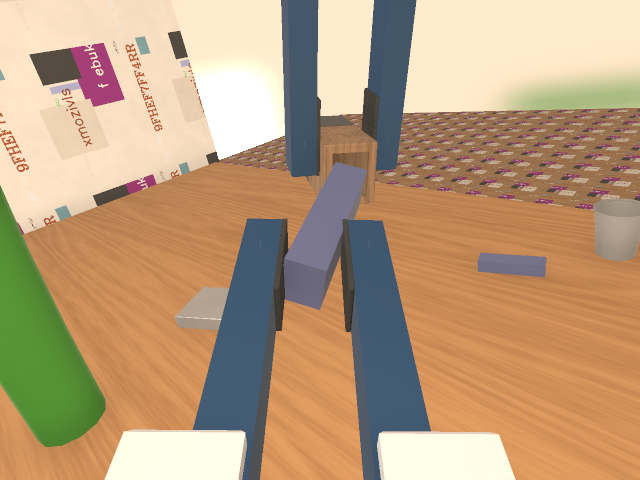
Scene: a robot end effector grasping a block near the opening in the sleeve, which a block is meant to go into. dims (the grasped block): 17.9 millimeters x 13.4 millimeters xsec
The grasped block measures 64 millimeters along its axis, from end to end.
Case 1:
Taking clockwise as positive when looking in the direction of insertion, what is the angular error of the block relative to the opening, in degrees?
7°
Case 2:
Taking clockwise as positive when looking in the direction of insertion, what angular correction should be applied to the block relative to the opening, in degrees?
-7°
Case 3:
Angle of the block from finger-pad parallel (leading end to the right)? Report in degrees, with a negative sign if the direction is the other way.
16
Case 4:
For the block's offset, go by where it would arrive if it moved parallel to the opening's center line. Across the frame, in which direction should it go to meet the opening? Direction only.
right
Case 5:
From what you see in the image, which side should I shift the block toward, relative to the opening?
The right
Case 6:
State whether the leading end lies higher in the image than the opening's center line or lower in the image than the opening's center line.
Higher
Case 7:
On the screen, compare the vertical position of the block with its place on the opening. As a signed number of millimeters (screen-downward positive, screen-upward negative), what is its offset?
-1.3 mm
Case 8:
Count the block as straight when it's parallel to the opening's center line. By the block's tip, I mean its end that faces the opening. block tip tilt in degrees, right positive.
28
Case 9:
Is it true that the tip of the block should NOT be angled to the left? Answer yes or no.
no
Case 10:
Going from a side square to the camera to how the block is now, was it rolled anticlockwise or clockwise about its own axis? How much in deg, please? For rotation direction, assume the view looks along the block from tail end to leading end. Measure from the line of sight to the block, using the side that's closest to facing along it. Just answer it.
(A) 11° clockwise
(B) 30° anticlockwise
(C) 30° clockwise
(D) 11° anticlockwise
D
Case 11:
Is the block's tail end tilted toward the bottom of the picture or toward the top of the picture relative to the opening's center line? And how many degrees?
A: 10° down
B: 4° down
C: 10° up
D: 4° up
A
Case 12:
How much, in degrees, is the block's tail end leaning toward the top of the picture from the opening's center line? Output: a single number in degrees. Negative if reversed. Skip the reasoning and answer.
-10
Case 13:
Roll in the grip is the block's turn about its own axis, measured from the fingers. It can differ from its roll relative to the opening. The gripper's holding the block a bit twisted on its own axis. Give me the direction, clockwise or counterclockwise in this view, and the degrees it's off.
Clockwise, 6°
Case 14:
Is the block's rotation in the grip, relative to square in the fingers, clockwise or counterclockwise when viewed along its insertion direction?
Clockwise
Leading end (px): (347, 184)
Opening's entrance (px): (350, 175)
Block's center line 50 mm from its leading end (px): (314, 257)
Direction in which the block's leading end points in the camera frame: [0.27, -0.60, 0.76]
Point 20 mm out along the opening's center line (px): (363, 191)
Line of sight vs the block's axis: 32°
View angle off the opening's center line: 25°
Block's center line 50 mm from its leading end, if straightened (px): (391, 236)
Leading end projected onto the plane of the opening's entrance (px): (339, 173)
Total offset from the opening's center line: 5.3 mm
